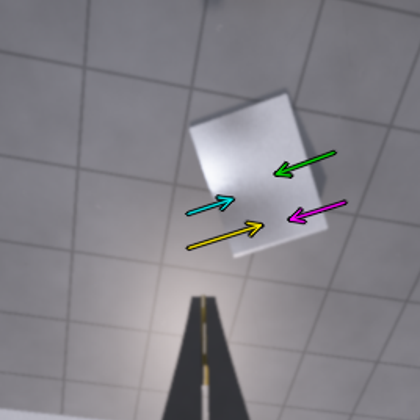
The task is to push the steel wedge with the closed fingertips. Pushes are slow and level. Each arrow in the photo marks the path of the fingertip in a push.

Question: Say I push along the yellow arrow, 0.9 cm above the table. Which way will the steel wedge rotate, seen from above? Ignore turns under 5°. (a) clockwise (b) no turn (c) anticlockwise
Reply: c

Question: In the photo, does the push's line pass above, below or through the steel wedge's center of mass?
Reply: Below it

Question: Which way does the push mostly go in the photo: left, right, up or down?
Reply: right

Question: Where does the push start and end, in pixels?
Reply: From (188, 248) to (260, 225)
